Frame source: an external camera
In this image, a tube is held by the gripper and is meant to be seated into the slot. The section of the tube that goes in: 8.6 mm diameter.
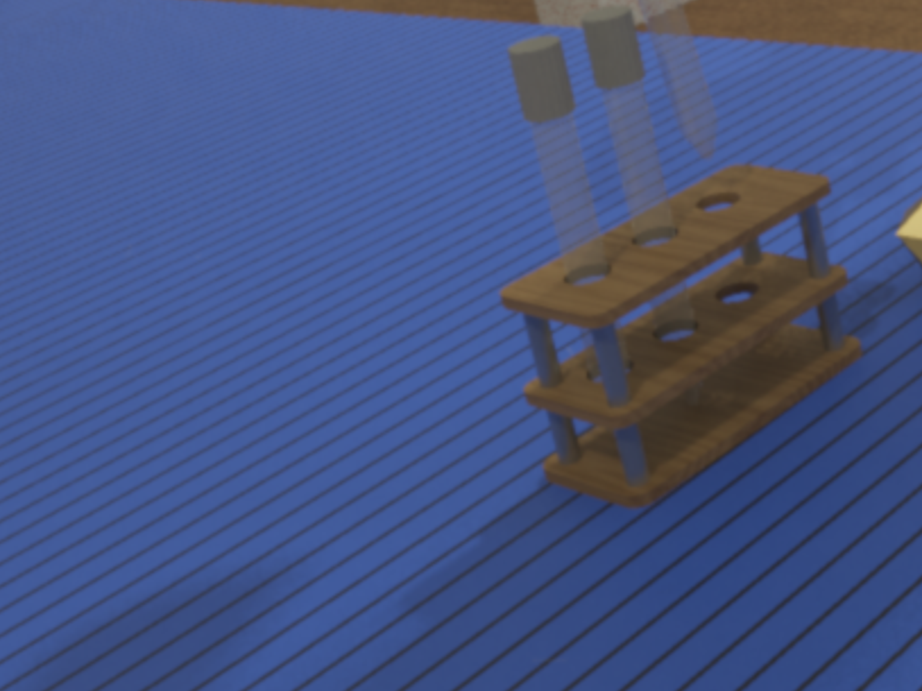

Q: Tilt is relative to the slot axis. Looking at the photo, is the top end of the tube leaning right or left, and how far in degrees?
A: Left, 5°

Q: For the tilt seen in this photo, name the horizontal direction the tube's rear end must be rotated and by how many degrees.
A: Right, 5°

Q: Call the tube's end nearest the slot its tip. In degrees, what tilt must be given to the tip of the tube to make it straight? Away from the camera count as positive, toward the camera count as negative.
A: +4°

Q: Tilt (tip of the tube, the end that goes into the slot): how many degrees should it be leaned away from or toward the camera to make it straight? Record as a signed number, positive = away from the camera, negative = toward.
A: 4°
